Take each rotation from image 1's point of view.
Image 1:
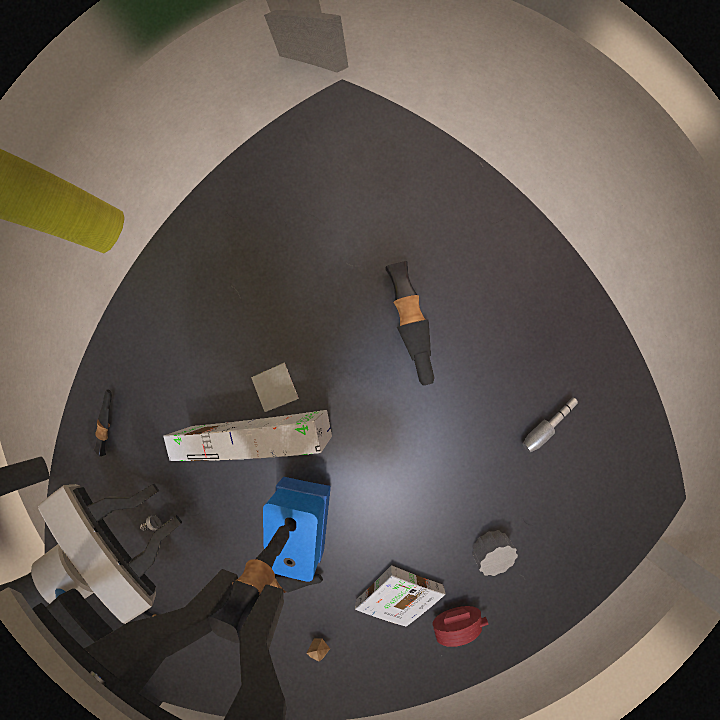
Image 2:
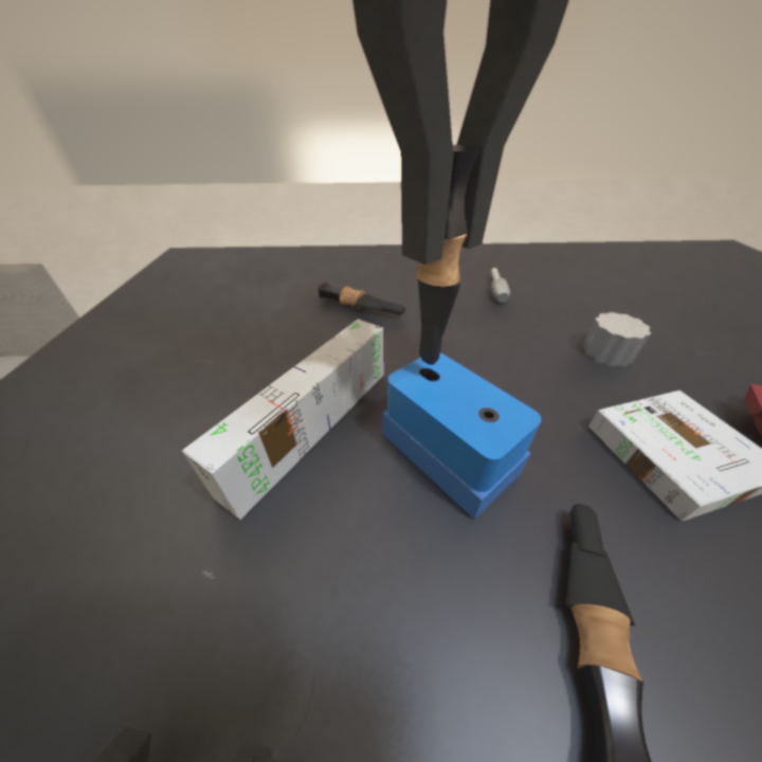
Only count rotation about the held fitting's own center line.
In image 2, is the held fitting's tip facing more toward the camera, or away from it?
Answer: away
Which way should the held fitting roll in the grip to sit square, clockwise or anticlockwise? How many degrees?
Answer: 0°
